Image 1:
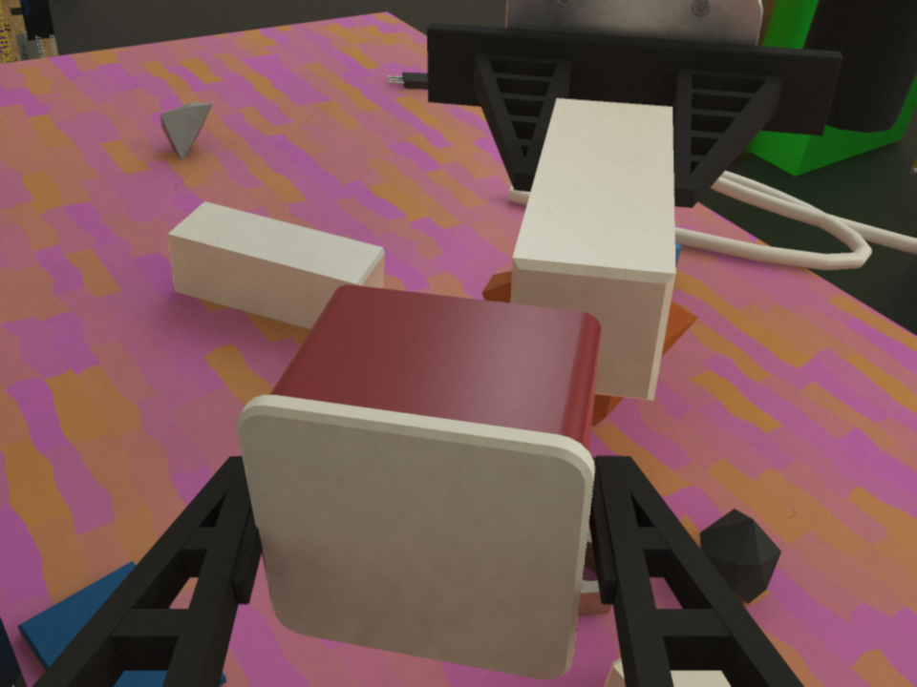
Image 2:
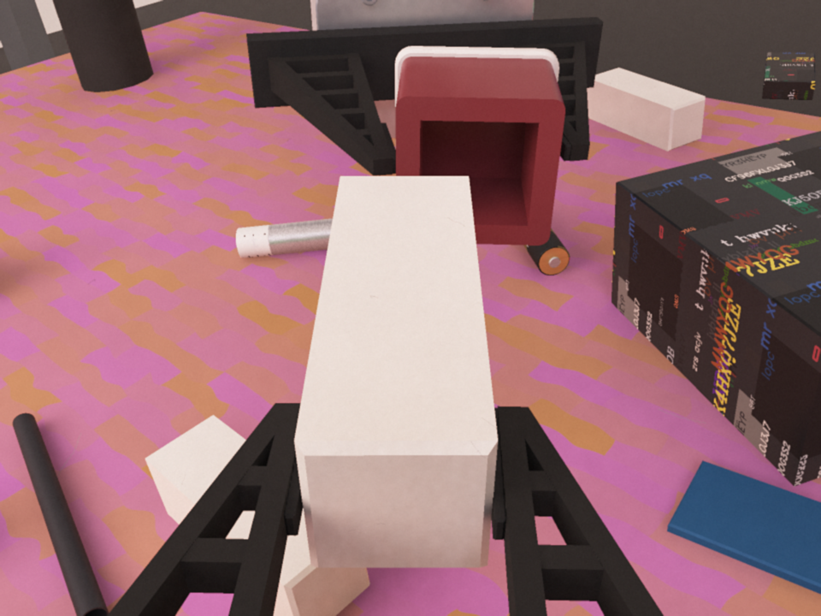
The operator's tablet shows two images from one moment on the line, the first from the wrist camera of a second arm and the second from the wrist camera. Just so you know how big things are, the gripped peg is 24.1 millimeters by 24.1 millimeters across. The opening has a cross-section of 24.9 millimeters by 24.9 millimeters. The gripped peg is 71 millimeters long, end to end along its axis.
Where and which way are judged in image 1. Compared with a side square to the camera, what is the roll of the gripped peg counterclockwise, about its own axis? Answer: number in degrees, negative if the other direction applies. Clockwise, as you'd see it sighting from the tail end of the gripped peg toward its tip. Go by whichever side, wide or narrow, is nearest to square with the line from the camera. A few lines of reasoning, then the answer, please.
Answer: Across its tip, its midline runs from (516, 328) to (656, 344)
Square to the camera, that would run from (516, 327) to (656, 344)
So it's rolled about 1° clockwise
Final answer: -1
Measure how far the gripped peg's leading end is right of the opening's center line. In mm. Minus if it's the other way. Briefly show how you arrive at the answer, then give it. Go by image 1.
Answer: Tip at (585, 336), opening at (463, 405)
Gap along the axis ≈ 21.6 mm
Pushed straight in, it lands at (569, 425)
Its miss has a component of 106.9 px right
Scale that way ≈ 7.33 px/mm
Offset = 106.9 / 7.33 = 14.6 mm
Final answer: +14.6
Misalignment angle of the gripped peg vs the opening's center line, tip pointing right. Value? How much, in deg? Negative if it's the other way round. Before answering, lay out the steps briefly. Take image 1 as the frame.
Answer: Tip at (585, 336)
50 mm back along its center line: (603, 195)
If it were straight, that would be at (610, 196)
The difference has a component of 7.8 px left
At about 5.02 px/mm, that's 7.8 / 5.02 = 1.6 mm
Its tail end leans asin(1.6 / 50) = 2° that way, so its tip points right
Final answer: +2
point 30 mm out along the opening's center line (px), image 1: (502, 291)
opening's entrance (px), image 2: (476, 175)
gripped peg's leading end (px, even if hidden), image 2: (405, 228)
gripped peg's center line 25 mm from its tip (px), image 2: (403, 302)
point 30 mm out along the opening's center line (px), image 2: (480, 248)
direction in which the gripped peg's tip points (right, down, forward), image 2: [0.00, -0.59, 0.81]
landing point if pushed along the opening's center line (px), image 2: (409, 178)
